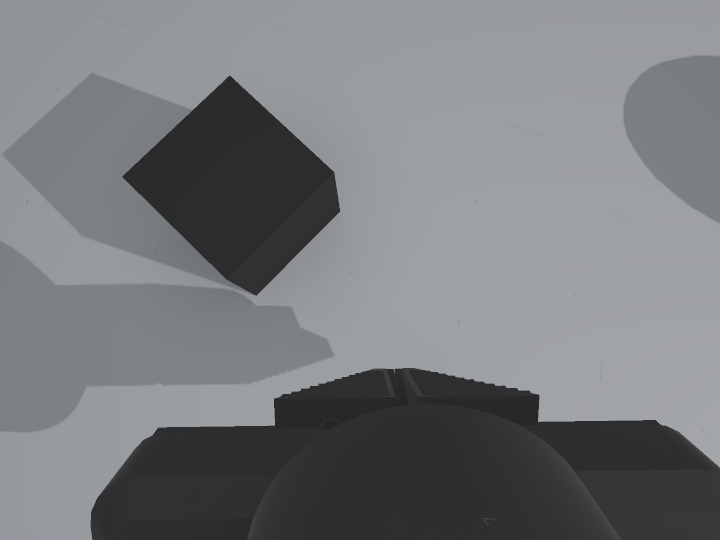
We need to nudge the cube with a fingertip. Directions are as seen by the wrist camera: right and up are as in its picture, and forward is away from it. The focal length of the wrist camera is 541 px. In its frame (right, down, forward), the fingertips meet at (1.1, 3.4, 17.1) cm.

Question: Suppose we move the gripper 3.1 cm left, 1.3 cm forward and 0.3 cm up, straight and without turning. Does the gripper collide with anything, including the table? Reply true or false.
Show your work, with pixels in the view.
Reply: Path of the gripper's tip: (394, 376) to (300, 359)
Height above the table: 2.0 cm to 0.7 cm
Nothing is in the way.
Answer: false

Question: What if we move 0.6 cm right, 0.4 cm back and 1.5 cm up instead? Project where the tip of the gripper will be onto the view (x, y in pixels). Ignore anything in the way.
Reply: (413, 330)

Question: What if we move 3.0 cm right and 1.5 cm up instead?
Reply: (489, 329)

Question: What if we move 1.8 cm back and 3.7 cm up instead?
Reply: (398, 259)

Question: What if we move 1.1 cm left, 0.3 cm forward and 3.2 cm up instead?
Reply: (360, 275)

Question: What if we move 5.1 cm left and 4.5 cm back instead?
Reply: (187, 414)
